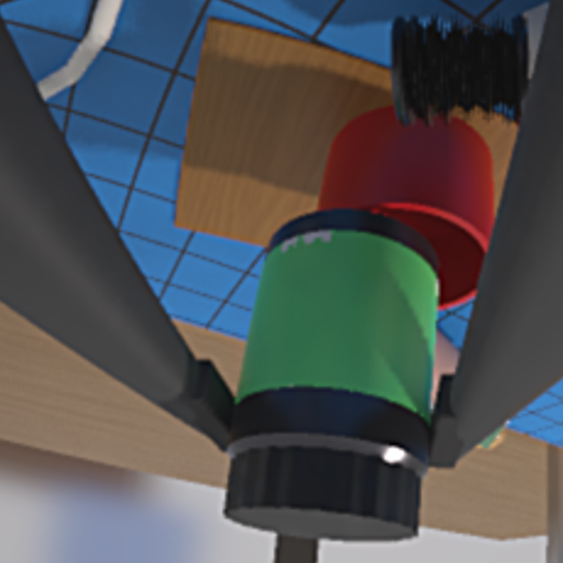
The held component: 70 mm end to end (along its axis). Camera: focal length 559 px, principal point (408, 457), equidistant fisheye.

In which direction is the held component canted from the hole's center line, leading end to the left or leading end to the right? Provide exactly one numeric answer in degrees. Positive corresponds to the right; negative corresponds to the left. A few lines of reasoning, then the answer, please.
Leading end at (352, 258)
50 mm back along its center line: (329, 439)
If it were straight, that would be at (329, 439)
The difference has a component of 0.0 px to the right
At about 4.4 px/mm, that's 0.0 / 4.4 = 0.0 mm
Its tail end leans asin(0.0 / 50) = 0° that way
So: 0
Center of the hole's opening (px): (401, 264)
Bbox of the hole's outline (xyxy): [316, 208, 487, 308]
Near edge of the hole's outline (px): (411, 209)
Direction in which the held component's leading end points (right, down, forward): [0.07, -0.96, 0.28]
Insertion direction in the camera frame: [0.07, -0.96, 0.28]
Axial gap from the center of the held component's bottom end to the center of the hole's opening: 1.4 mm
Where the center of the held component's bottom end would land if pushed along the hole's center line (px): (353, 254)
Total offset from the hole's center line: 13.1 mm
